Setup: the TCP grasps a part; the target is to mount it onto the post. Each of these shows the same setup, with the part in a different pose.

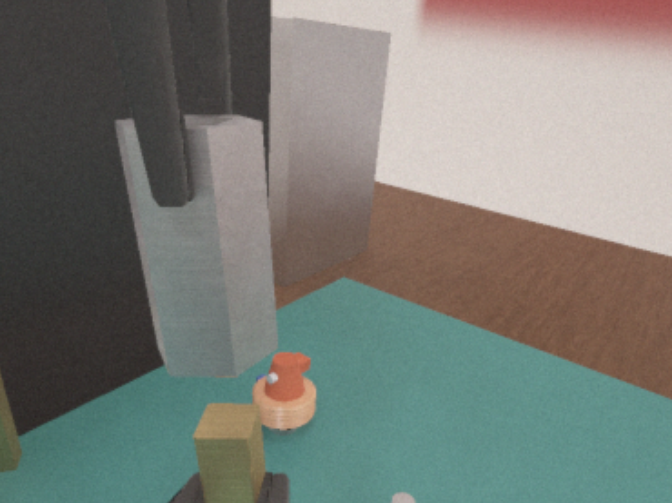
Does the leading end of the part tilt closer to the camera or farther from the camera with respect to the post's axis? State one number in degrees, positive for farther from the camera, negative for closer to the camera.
0
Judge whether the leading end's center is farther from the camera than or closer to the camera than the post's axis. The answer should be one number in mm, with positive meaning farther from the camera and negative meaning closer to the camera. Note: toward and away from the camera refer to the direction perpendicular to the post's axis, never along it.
0.0
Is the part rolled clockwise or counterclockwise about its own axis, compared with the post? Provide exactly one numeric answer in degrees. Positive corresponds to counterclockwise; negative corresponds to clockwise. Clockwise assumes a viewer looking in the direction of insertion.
0
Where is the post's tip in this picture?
(227, 420)
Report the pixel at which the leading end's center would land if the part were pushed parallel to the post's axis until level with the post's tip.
(227, 420)

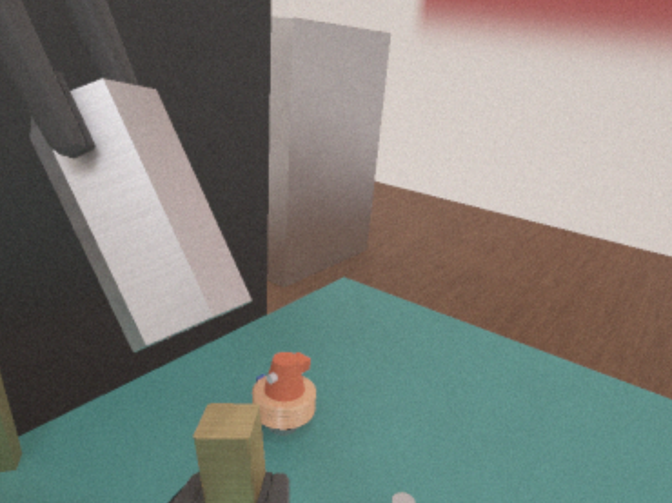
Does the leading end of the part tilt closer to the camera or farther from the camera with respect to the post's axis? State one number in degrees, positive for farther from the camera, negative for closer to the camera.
-26
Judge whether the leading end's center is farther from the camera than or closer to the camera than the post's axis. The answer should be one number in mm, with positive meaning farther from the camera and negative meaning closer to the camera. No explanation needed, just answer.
-1.0
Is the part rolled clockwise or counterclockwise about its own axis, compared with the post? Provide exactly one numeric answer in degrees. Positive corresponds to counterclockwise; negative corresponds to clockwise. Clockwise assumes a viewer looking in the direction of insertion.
12
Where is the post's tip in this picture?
(227, 420)
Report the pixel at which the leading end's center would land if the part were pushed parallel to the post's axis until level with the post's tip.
(208, 426)

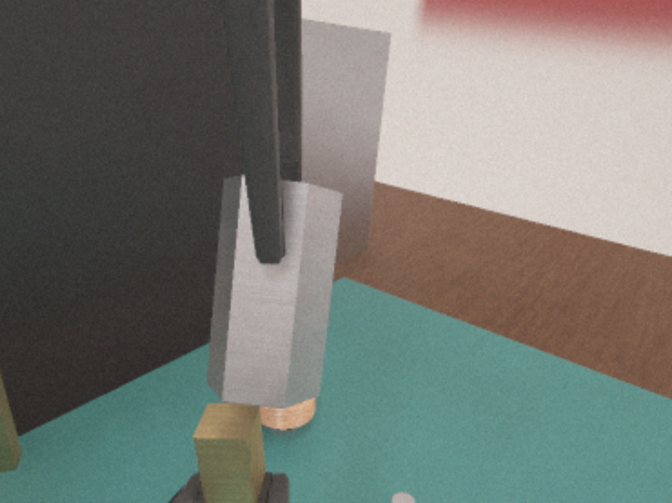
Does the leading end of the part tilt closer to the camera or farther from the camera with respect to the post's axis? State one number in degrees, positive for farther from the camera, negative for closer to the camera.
-16
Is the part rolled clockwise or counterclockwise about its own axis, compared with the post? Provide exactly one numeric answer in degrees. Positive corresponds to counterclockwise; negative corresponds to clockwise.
0
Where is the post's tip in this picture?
(227, 420)
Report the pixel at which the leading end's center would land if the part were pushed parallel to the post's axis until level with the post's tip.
(265, 415)

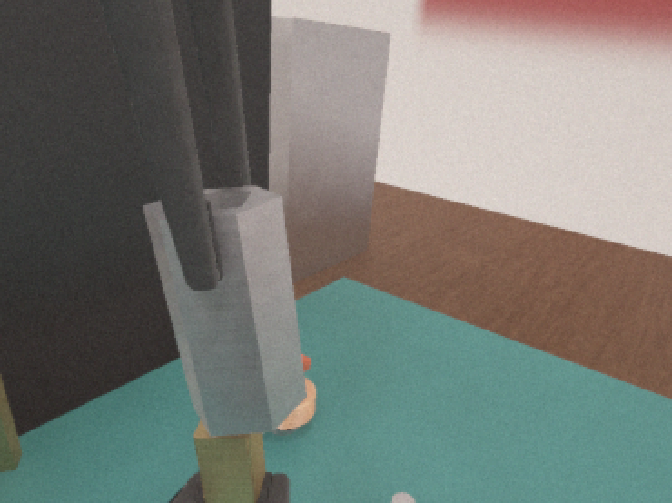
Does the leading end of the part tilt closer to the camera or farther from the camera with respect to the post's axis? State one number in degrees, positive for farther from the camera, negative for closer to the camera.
-1
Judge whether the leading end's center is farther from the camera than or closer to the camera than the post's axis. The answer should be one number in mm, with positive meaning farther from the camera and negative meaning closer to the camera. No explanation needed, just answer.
-1.9
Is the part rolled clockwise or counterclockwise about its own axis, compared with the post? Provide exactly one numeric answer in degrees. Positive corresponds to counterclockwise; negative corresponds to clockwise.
3
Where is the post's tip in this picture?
(227, 420)
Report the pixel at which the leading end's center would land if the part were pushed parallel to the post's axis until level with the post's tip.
(252, 421)

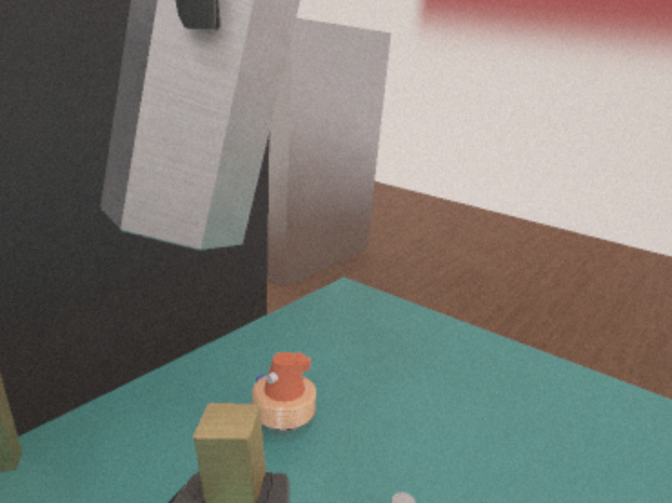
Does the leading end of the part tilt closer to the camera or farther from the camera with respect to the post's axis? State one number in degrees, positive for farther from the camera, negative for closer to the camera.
-2
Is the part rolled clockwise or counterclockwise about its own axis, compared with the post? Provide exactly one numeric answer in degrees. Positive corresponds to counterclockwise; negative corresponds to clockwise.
9
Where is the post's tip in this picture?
(227, 420)
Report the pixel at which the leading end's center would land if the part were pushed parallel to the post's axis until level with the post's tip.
(204, 423)

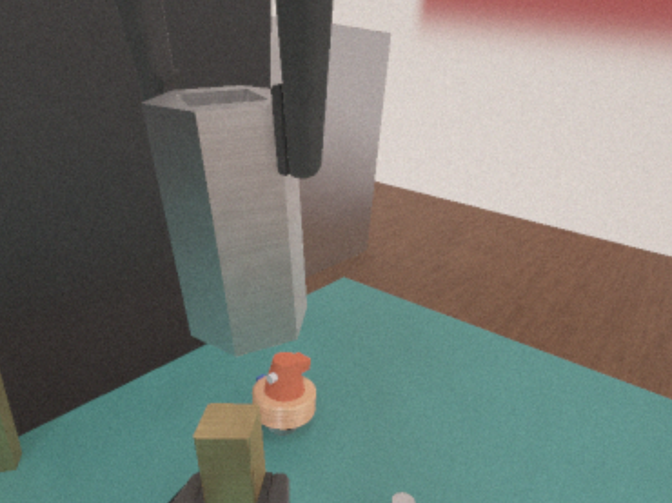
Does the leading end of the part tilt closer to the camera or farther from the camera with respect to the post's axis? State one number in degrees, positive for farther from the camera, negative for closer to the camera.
6
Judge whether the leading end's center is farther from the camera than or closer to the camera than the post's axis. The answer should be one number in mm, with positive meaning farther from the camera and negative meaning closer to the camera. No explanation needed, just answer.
2.6
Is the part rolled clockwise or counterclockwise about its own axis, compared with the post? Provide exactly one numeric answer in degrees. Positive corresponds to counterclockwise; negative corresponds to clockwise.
27
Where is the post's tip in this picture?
(227, 420)
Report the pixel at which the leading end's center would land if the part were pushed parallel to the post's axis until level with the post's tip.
(260, 408)

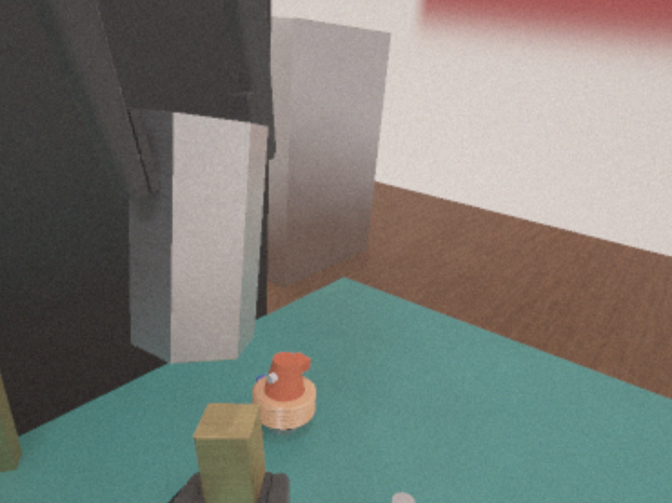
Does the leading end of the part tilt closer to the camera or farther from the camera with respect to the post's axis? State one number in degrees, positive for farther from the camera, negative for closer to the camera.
-6
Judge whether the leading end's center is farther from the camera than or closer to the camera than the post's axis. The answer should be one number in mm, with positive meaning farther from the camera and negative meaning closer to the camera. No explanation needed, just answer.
4.0
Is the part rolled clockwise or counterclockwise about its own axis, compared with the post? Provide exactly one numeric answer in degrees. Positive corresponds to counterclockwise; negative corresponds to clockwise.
-34
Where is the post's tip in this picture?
(227, 420)
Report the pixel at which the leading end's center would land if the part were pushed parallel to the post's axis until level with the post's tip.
(206, 413)

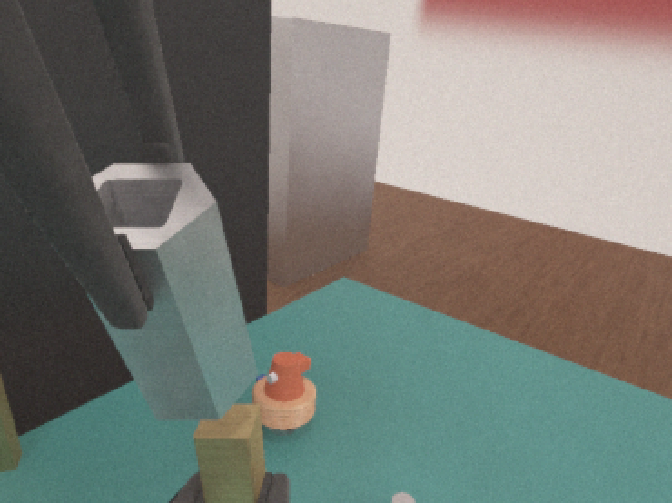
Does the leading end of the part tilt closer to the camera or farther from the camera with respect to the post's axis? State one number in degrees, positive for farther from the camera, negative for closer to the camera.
20
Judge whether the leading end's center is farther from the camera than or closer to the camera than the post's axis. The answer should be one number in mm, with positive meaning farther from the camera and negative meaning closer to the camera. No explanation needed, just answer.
1.9
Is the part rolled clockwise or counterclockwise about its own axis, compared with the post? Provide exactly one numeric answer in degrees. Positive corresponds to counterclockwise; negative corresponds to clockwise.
2
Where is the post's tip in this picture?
(227, 420)
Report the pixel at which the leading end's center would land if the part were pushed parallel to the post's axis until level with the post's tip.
(206, 419)
